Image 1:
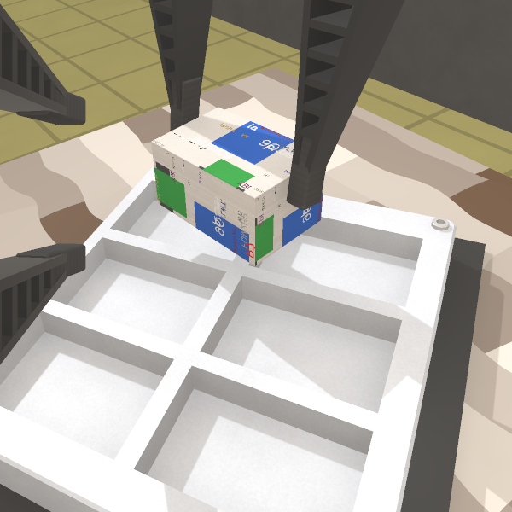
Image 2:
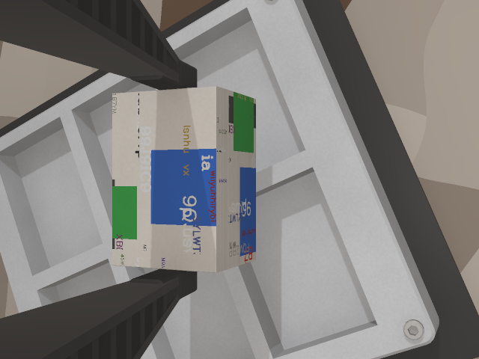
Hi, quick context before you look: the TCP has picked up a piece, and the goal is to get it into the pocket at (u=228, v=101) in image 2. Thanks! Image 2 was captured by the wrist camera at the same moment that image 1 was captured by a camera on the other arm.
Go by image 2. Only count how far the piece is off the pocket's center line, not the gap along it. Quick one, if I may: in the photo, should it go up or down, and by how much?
Up, 26.2 mm
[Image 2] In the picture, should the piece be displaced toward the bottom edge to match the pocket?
No
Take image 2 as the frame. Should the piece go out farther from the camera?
Yes
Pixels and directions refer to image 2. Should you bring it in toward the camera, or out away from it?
Out away from it
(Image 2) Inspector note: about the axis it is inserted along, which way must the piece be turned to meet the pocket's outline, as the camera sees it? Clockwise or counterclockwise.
counterclockwise
